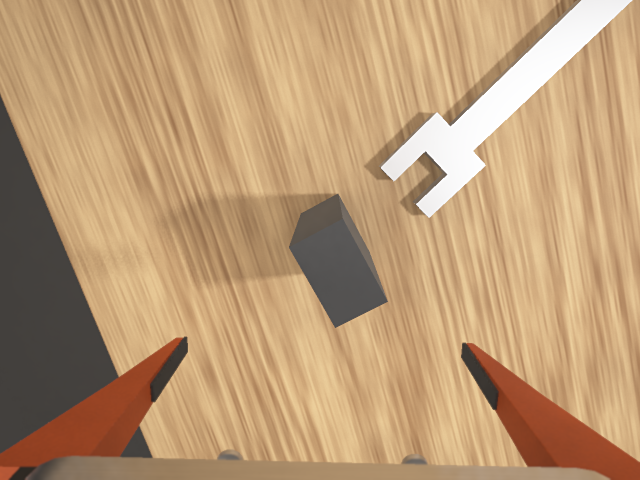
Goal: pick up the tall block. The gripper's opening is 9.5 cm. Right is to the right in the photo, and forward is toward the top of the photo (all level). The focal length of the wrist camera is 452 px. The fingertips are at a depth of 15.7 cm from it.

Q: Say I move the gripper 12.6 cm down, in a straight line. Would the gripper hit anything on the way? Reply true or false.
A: false

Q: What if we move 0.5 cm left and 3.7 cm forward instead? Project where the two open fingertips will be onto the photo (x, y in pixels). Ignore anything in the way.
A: [166, 240] and [455, 245]

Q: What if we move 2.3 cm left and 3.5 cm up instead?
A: [66, 399] and [412, 406]
